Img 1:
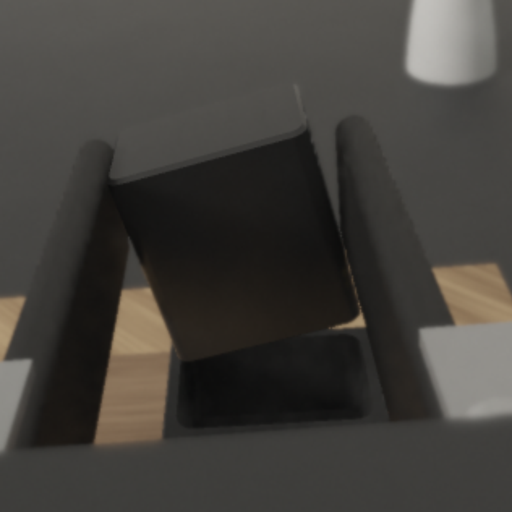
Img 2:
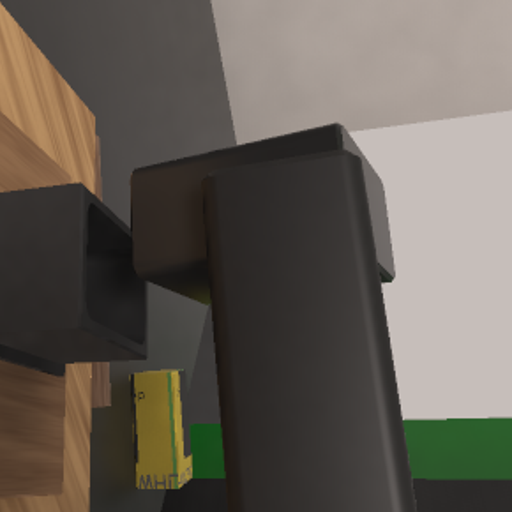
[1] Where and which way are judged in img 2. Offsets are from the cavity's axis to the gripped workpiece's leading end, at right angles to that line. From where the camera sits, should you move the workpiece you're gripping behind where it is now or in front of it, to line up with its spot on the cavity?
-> In front

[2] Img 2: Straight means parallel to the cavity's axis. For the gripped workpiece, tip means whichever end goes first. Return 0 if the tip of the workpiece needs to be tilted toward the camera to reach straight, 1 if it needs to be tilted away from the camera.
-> 0

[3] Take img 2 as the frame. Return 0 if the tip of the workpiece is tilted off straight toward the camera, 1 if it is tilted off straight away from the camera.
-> 1

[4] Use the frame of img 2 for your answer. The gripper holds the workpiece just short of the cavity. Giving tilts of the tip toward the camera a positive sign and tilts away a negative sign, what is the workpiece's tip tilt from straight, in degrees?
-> -11°

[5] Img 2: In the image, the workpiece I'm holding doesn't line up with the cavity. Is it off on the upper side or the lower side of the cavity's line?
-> upper

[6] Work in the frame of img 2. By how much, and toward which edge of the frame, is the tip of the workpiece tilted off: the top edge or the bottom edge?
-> 4° toward the bottom edge

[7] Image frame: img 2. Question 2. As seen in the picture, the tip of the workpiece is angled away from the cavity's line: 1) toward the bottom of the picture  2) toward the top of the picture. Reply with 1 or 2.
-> 1

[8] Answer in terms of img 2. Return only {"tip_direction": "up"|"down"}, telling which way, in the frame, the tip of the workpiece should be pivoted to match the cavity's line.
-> {"tip_direction": "up"}
